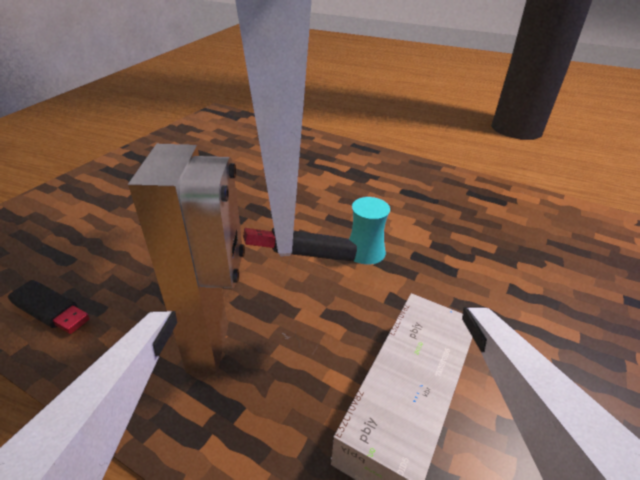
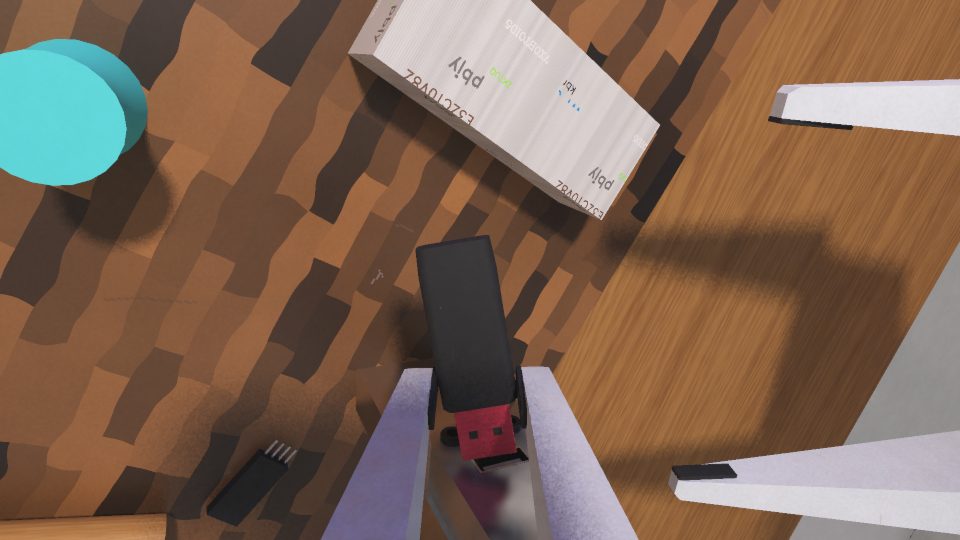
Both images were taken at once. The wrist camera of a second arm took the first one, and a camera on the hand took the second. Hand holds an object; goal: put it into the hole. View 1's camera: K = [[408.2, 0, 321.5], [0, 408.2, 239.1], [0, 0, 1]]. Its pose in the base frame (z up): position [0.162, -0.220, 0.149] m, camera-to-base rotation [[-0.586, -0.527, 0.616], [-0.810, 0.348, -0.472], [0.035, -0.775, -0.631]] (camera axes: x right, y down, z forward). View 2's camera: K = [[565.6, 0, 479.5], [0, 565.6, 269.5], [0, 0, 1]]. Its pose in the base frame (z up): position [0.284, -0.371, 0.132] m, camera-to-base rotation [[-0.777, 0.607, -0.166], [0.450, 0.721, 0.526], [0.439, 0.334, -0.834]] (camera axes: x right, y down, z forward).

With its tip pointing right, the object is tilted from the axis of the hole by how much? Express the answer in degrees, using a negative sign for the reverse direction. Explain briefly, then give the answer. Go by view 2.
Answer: Tip at (489, 452)
30 mm back along its center line: (466, 322)
If it were straight, that would be at (504, 329)
The difference has a component of 38.7 px left
At about 4.8 px/mm, that's 38.7 / 4.8 = 8.1 mm
Its back end leans asin(8.1 / 30) = 16° that way, so its tip points right
So: 16
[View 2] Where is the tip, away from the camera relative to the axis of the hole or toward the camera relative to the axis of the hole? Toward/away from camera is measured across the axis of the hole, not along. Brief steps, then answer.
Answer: View 2: tip at (489, 452), hole at (501, 459)
View 1: tip at (244, 235), hole at (234, 243)
Let g be the gap along the axis, d the offset away from view 2's camera, and s the offset to the right in view 2
s ≈ -2.8 mm
In view 2 it looks 1.1 mm out along the axis: 0.8 g + 0.61 d + 0.01 s = 1.1
In view 1 it looks -3.3 mm across the axis (down is positive): 0.99 d + 0.14 s = -3.3
Solving: g = 3.6 mm, d = -2.9 mm
So: toward
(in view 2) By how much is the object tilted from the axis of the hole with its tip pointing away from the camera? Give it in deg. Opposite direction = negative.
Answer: -8
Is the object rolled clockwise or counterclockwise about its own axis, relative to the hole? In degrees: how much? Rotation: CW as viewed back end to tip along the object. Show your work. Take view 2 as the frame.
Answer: Across its tip, its midline runs from (462, 456) to (516, 448)
Matched to the hole, that would run from (465, 462) to (513, 443)
So it's rolled about 25° clockwise
So: clockwise, 25°
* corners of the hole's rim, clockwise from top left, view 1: (236, 229), (237, 238), (232, 257), (231, 248)
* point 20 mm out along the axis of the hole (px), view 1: (283, 244)
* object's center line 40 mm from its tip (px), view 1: (334, 247)
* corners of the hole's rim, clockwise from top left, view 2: (472, 458), (519, 447), (529, 459), (481, 471)
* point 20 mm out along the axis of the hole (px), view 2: (510, 382)
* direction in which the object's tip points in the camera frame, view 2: [0.16, 0.97, 0.17]
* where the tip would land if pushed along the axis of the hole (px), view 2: (488, 465)
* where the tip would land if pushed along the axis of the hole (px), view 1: (236, 235)
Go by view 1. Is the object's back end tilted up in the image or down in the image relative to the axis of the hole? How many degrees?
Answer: down, 6°
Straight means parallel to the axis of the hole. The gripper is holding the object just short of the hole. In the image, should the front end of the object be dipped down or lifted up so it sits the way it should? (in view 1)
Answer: down
